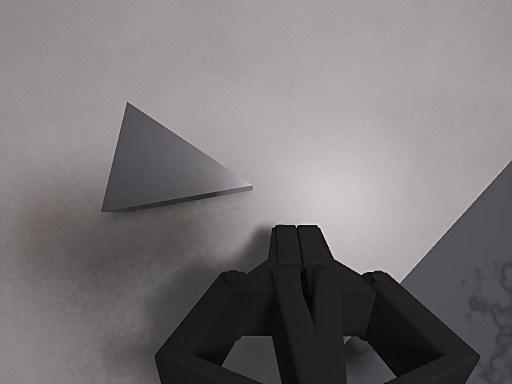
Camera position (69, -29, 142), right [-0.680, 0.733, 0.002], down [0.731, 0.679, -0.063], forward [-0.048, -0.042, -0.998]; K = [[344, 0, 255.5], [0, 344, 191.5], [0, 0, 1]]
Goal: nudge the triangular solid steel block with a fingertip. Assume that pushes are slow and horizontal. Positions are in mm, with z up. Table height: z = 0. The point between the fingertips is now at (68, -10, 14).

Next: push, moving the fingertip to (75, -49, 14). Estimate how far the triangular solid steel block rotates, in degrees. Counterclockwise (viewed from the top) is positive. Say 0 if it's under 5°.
26

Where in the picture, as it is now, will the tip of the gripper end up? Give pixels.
(204, 188)
